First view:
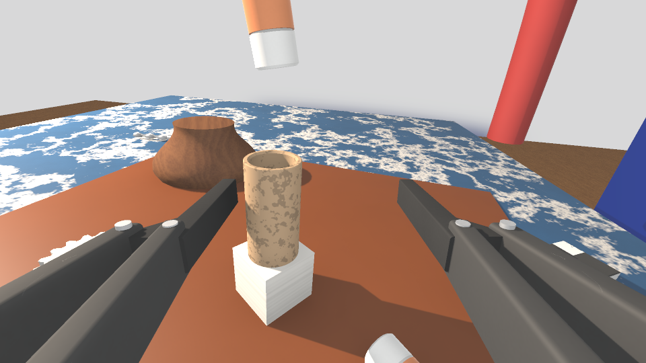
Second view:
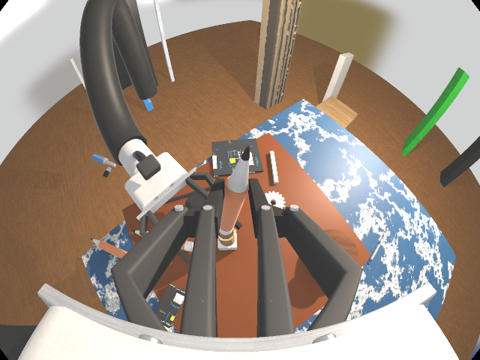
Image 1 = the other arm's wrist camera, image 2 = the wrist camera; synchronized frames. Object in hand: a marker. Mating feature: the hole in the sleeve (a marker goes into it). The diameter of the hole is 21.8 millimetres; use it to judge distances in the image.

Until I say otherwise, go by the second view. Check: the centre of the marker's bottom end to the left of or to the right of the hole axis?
right

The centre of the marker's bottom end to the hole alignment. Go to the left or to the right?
left

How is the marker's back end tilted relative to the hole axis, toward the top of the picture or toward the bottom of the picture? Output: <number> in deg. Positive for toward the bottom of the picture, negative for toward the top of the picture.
-7

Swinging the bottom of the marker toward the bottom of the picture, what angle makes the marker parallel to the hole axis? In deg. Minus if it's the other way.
-7

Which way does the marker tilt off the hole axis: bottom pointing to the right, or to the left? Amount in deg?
left, 9 degrees

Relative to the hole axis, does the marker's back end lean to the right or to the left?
right
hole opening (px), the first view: (273, 158)
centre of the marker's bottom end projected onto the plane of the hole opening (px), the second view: (226, 234)
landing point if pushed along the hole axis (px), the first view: (277, 155)

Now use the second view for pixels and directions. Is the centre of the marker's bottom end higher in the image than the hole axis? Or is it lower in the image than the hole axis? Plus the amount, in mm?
lower, 4.1 mm

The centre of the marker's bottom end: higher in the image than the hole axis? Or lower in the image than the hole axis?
lower
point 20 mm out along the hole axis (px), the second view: (224, 228)
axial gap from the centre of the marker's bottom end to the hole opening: 39.6 mm
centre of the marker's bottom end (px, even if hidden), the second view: (225, 228)
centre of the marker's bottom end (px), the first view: (278, 67)
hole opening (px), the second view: (225, 231)
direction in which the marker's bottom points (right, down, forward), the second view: [-0.17, 0.58, 0.80]
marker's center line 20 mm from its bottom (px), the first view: (268, 13)
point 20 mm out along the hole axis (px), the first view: (272, 116)
